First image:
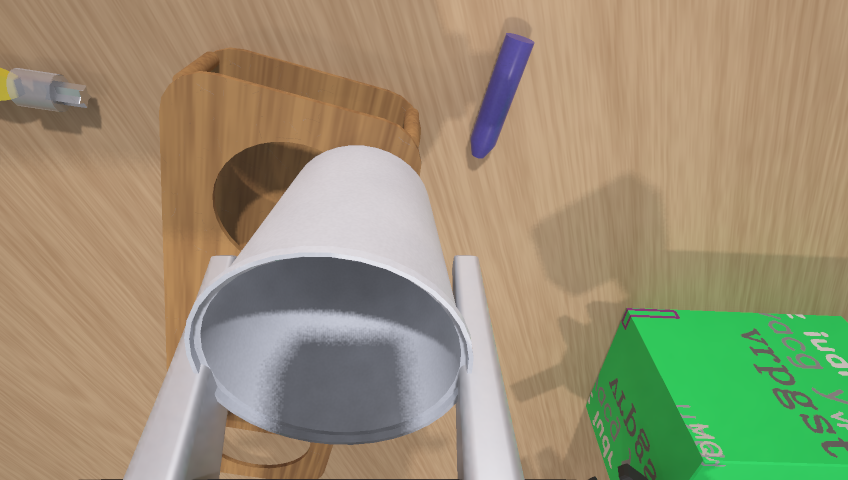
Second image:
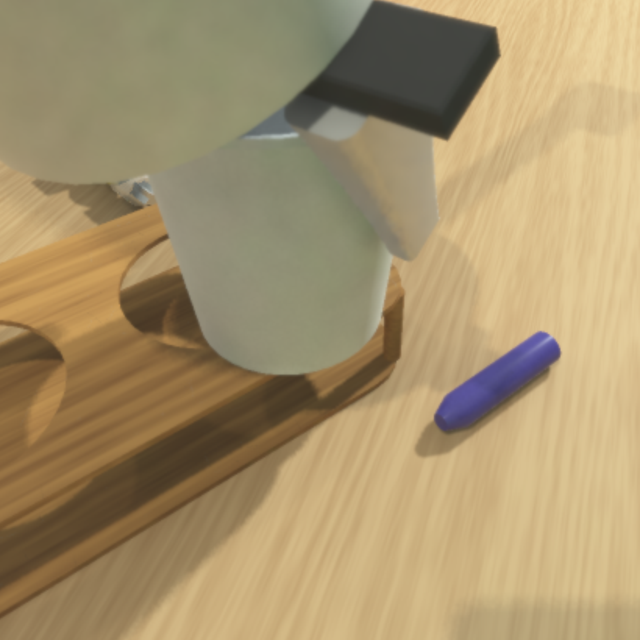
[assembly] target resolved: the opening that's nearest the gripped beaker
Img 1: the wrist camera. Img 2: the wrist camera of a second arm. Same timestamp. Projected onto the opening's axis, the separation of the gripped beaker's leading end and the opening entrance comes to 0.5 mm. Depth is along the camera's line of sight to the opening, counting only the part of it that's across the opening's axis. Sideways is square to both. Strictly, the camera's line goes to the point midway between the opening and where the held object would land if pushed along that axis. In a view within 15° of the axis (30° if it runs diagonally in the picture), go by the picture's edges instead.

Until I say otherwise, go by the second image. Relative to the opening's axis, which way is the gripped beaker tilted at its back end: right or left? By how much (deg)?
0.0 degrees
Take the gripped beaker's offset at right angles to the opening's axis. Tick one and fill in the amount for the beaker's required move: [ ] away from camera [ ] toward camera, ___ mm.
Away from camera, 15 mm
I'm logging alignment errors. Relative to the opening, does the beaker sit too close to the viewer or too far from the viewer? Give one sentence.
It sits too close to the viewer.
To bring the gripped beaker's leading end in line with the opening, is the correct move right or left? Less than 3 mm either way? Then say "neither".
Left
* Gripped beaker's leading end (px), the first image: (361,209)
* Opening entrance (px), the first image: (292,214)
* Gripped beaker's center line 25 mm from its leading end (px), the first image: (352,256)
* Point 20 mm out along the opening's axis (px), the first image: (278,250)
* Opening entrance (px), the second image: (218,276)
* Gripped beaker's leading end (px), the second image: (290,305)
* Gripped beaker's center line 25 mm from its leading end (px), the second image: (284,223)
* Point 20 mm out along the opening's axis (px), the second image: (208,214)
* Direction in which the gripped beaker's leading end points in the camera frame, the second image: [0.02, 0.79, 0.62]
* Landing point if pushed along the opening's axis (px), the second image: (290,307)
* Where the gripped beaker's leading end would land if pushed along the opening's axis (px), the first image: (361,208)
